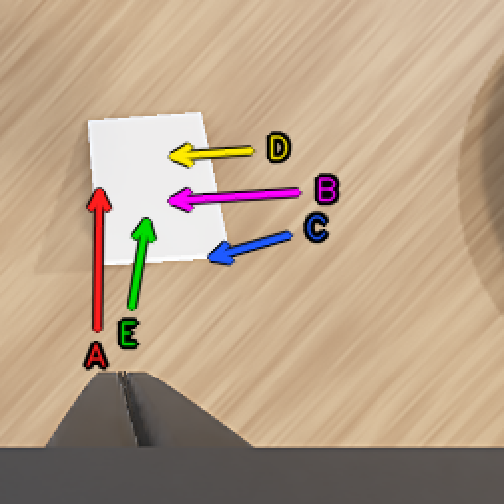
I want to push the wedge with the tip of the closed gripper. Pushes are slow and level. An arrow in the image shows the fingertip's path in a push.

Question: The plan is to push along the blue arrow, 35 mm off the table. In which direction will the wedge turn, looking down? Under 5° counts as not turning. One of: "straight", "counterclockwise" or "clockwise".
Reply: clockwise
